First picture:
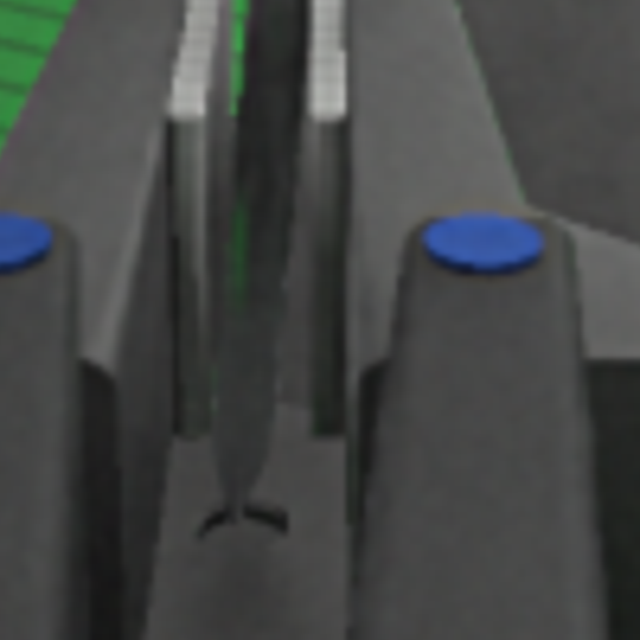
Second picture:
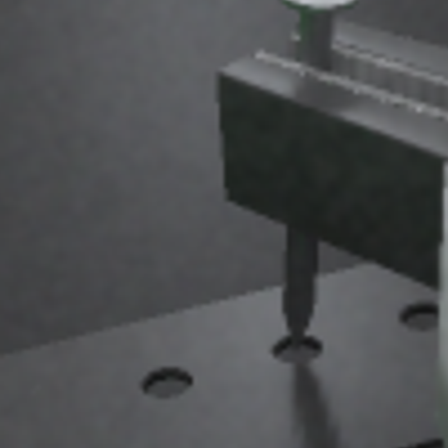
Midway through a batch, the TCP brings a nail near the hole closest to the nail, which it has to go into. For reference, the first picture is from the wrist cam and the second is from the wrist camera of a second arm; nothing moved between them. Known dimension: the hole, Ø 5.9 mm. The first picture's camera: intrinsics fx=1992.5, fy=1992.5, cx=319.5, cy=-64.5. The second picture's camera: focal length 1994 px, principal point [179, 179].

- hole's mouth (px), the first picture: [240, 524]
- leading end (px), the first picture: [233, 523]
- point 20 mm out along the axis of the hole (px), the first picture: [227, 268]
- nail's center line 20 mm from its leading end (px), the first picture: [255, 276]
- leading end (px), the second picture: [295, 349]
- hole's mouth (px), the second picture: [297, 349]
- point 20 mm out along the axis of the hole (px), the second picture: [286, 223]
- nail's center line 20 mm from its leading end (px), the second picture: [303, 220]
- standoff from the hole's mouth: 0.2 mm
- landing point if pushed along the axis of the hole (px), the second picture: [295, 351]
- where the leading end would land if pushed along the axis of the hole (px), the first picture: [233, 525]
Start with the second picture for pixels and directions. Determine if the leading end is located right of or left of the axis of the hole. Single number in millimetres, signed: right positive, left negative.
-0.2
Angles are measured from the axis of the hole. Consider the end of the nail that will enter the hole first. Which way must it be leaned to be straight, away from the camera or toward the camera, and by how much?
Away from the camera, 3°
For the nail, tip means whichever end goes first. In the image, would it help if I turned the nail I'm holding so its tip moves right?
Yes
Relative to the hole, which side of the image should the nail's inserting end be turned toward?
Right
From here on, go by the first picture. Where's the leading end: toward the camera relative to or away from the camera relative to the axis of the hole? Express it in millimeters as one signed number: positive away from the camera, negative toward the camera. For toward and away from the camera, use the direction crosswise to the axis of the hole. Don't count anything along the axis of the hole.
-0.1
